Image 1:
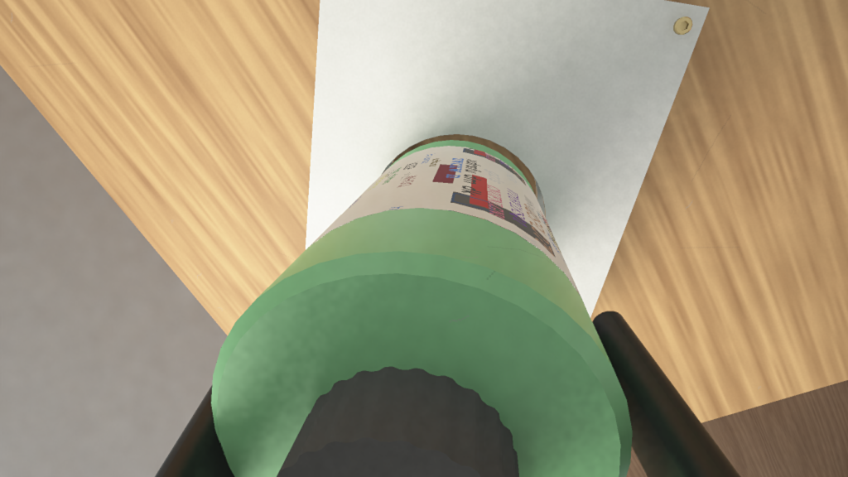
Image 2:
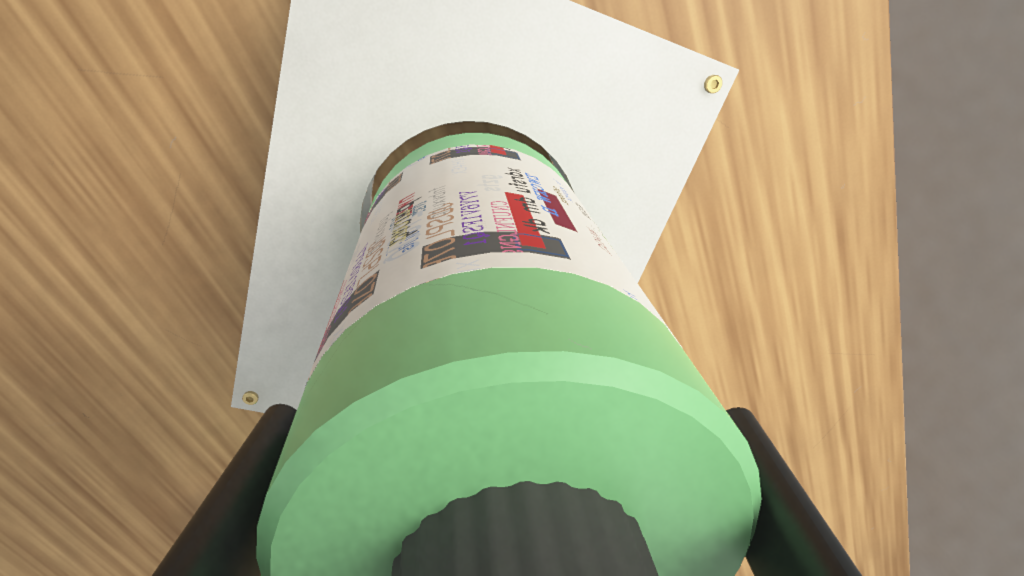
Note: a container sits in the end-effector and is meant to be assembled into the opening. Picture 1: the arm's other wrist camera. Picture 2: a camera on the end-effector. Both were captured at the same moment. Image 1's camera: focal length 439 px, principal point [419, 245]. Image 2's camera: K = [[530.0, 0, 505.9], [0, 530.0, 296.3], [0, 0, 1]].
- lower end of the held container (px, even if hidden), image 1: [452, 225]
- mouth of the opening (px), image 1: [455, 223]
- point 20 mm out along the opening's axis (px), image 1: [451, 245]
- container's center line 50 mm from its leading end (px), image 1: [440, 287]
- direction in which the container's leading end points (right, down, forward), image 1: [0.13, -0.36, 0.92]
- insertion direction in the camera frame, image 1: [0.13, -0.39, 0.91]
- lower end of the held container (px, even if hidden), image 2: [475, 238]
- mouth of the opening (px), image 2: [472, 234]
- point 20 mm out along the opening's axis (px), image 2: [475, 261]
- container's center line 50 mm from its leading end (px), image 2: [488, 331]
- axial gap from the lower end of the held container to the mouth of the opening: 2.4 mm
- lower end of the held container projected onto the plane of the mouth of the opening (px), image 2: [474, 235]
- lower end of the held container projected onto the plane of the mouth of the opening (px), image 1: [452, 223]

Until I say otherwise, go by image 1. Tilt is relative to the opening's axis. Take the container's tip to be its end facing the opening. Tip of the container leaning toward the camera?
No

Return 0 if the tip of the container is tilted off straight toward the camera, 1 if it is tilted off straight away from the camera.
1

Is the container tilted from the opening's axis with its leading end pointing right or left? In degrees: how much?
right, 0.4 deg

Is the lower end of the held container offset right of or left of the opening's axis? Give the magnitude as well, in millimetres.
left, 0.9 mm
